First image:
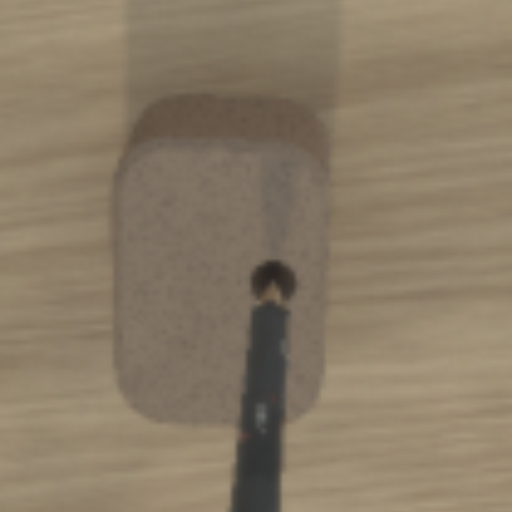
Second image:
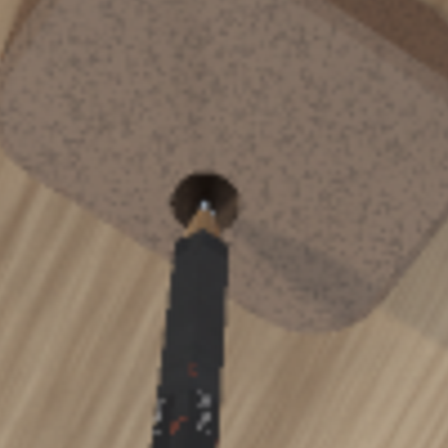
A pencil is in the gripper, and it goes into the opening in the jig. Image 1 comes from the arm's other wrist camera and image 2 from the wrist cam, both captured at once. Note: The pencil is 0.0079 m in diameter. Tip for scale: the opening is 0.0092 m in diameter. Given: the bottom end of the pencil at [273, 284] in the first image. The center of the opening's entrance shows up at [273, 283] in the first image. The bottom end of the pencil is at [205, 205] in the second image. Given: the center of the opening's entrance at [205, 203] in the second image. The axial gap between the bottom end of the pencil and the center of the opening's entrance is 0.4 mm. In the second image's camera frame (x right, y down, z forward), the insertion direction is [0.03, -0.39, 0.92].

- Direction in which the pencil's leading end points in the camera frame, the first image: [0.03, -0.39, 0.92]
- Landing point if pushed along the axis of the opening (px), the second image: [205, 203]
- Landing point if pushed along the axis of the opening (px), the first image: [273, 283]
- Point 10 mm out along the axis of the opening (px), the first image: [271, 303]
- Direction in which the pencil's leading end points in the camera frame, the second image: [0.03, -0.39, 0.92]
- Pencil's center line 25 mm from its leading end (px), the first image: [269, 337]
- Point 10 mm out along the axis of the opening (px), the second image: [203, 233]
